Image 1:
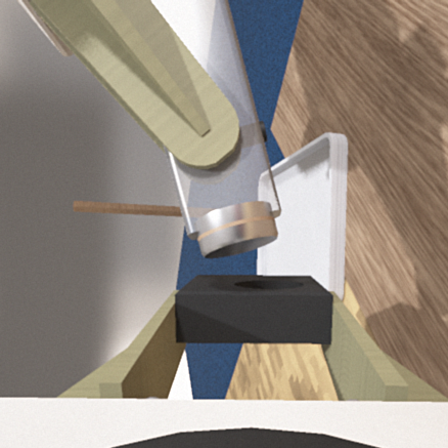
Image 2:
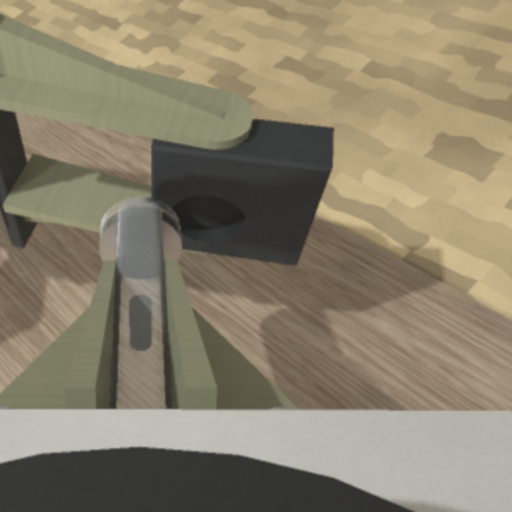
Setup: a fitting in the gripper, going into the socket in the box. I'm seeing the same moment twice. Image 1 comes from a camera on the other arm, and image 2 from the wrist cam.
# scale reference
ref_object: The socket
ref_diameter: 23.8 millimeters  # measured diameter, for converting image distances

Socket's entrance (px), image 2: (207, 220)
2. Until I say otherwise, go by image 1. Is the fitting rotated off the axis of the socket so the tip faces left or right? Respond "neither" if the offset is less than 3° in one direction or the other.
Right
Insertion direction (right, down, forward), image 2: [0.21, -0.82, 0.53]
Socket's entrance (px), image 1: (269, 284)
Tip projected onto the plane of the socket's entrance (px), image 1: (241, 292)
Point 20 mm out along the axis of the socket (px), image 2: (198, 273)
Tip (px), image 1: (241, 247)
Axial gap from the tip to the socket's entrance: 13.1 mm
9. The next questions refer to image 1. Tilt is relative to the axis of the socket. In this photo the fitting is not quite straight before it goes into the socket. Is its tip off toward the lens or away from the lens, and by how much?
Toward the lens, 11.2°
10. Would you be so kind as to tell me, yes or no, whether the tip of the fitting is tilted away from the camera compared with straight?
No
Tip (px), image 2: (140, 227)
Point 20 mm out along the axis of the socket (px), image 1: (270, 224)
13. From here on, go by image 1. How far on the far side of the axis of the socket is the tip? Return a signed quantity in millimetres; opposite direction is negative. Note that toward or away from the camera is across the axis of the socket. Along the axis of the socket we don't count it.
-18.9
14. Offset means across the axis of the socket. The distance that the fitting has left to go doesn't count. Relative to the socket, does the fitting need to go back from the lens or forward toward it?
Back from the lens, 18.9 mm.
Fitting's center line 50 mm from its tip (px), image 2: (140, 359)
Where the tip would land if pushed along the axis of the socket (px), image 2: (148, 193)
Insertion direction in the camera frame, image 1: [0.00, 0.98, 0.18]
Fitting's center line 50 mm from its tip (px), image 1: (197, 84)
